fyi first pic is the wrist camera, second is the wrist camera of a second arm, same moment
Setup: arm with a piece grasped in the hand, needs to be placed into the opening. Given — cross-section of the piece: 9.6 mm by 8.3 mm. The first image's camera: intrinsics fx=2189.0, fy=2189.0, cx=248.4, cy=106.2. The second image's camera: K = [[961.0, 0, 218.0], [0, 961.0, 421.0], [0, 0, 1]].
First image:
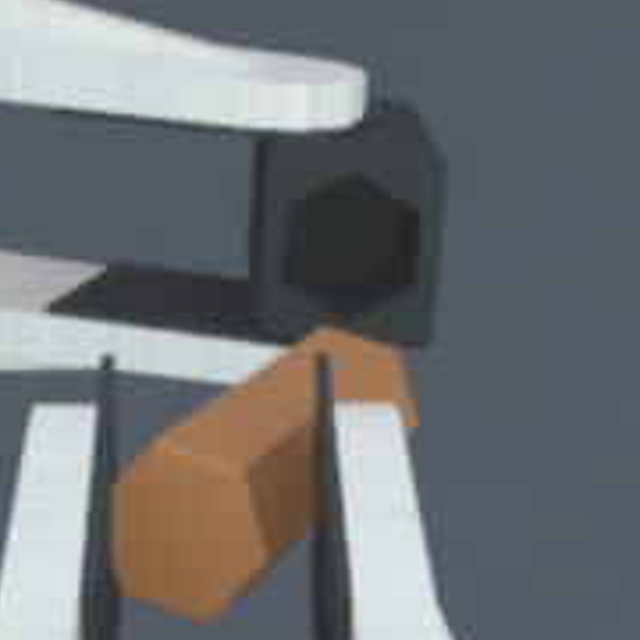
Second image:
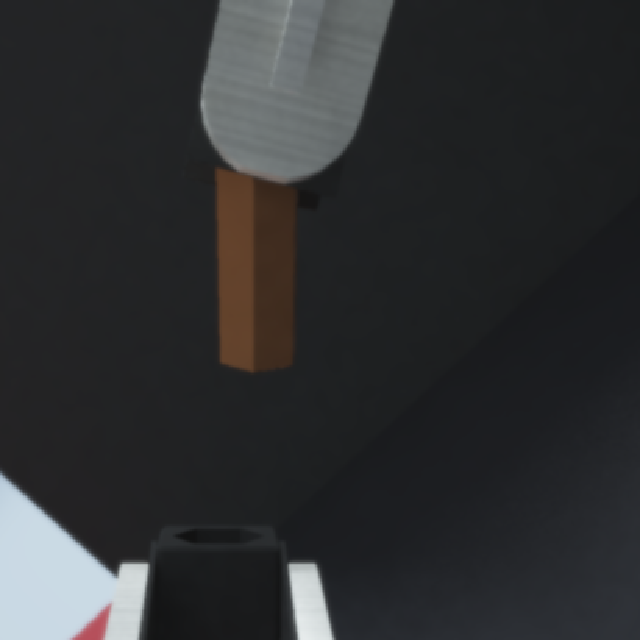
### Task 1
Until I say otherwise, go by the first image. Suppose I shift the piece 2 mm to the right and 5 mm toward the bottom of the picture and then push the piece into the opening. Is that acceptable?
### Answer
Not yet. That move goes the wrong way. Tilt the piece's back end 21.2 deg to the right and 2.5 deg toward the bottom of the picture, pivoting on its tip. Turn it 21.8 deg clockwise, as seen from its back end. Shift the piece 2 mm to the right and 5 mm toward the top of the picture. Then push it straight in.
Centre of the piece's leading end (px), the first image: (345, 399)
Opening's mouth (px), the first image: (350, 247)
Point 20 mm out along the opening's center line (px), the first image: (373, 321)
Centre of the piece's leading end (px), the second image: (258, 357)
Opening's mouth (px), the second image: (218, 535)
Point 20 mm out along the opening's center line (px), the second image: (218, 370)
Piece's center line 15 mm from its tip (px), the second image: (258, 231)
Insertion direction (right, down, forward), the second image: [0.00, 1.00, 0.09]
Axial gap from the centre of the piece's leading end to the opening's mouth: 22 mm
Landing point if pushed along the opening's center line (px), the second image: (257, 538)
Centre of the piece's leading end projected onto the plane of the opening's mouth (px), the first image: (324, 309)
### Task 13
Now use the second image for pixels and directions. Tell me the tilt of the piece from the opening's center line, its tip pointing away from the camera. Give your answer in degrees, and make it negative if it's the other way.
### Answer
21.4
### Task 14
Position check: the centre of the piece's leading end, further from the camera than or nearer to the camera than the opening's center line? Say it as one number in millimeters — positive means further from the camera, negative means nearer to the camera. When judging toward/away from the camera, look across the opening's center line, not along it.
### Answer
-1
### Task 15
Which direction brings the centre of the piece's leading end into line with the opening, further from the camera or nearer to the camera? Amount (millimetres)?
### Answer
Further, 1 mm
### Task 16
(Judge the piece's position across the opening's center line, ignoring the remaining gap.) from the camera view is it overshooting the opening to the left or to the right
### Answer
to the right
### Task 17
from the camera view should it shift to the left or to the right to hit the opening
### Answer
to the left
